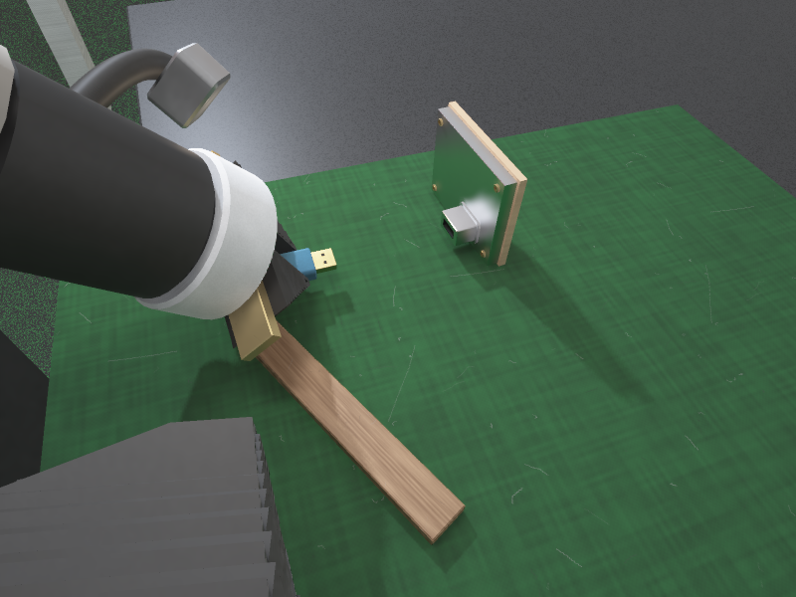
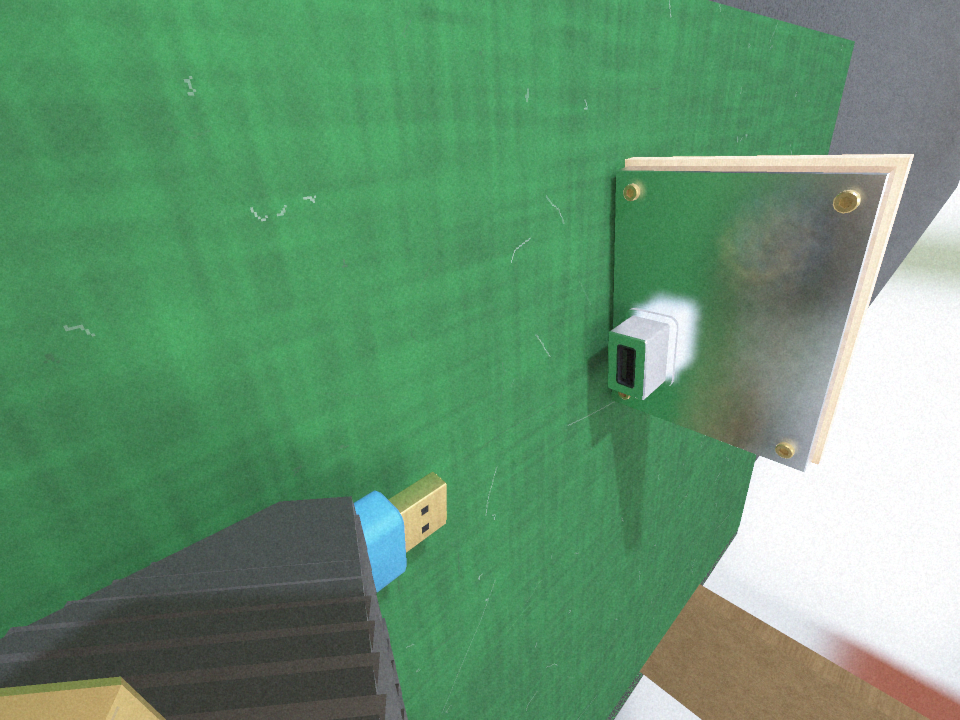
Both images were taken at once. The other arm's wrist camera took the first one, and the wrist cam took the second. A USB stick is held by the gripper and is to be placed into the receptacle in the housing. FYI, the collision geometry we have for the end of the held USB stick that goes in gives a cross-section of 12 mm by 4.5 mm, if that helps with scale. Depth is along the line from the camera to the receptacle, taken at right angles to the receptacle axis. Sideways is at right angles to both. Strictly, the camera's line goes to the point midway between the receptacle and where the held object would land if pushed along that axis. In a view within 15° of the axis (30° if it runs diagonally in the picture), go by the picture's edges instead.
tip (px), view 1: [334, 258]
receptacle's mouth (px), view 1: [448, 228]
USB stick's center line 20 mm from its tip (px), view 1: [299, 266]
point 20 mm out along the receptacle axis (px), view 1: [417, 237]
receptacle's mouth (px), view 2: [625, 366]
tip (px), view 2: [440, 497]
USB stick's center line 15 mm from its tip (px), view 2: [378, 539]
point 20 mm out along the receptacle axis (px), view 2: [585, 397]
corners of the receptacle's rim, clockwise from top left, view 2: [618, 345], [634, 350], [632, 387], [617, 381]
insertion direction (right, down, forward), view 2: [0.71, -0.41, 0.57]
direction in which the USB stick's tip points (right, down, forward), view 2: [0.71, -0.35, 0.61]
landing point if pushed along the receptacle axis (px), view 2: [624, 357]
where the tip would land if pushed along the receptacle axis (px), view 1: [445, 226]

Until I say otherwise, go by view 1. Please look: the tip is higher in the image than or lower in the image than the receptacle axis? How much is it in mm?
higher, 1.7 mm

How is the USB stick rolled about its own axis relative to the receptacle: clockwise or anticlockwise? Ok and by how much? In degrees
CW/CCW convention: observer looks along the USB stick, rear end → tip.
clockwise, 9 degrees

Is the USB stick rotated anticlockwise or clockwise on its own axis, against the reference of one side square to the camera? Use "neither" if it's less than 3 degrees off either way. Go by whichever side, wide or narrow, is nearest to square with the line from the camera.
anticlockwise

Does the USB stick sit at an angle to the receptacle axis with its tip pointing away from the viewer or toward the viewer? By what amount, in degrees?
toward, 3 degrees

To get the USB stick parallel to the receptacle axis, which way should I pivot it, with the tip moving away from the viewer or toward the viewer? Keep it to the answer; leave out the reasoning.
away

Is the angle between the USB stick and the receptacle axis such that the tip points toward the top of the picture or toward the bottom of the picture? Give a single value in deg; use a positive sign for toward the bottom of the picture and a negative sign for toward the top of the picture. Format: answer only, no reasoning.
3

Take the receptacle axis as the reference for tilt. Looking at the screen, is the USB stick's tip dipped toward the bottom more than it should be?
Yes

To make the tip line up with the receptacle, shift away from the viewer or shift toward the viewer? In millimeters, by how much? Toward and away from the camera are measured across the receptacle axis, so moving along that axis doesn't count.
toward, 2.5 mm

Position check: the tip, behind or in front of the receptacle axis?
behind
